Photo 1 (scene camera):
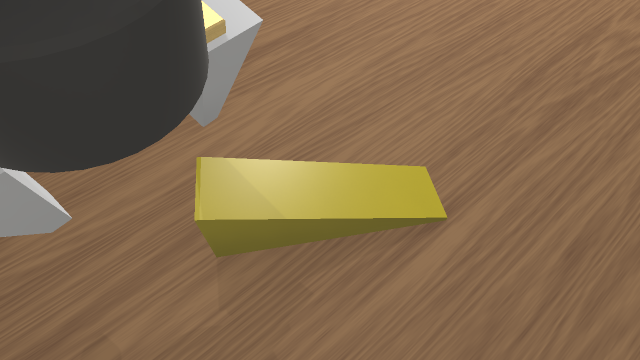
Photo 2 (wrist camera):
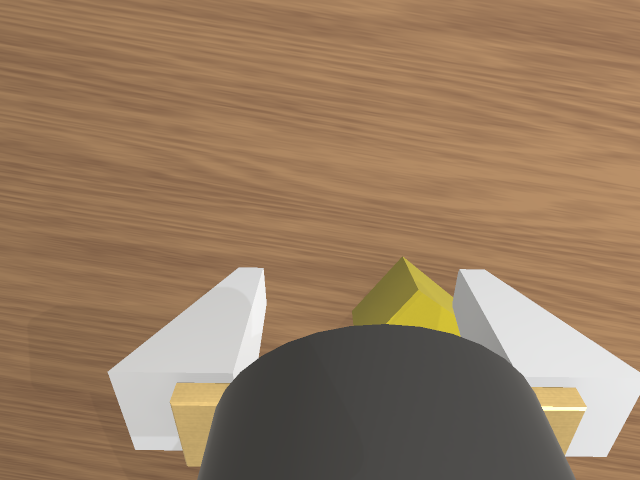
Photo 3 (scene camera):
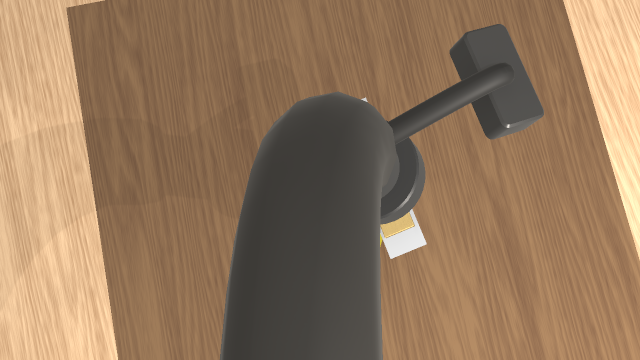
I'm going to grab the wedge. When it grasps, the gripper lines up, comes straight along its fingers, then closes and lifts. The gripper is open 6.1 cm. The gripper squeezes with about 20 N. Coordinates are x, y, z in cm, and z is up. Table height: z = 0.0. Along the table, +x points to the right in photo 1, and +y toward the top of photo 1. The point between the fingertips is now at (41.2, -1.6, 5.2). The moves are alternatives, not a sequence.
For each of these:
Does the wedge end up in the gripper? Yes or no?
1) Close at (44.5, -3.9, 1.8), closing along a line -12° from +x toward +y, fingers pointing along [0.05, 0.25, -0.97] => No
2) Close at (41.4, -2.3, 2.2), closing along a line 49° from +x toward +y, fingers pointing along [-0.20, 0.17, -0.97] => No
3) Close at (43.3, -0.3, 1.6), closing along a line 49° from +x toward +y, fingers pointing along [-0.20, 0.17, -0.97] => No
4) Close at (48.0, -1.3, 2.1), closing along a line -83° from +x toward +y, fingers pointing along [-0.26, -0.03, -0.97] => Yes
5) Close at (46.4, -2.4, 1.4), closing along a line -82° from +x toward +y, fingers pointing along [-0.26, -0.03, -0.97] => Yes
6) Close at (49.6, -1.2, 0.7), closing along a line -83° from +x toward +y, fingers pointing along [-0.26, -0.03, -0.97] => Yes
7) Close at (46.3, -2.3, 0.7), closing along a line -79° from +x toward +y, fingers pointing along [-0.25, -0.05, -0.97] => Yes
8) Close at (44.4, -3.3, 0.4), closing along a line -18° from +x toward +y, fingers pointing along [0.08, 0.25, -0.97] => No
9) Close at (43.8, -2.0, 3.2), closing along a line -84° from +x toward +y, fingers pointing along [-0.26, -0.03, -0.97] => Yes
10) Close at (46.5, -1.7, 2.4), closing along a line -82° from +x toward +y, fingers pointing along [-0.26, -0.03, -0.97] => Yes
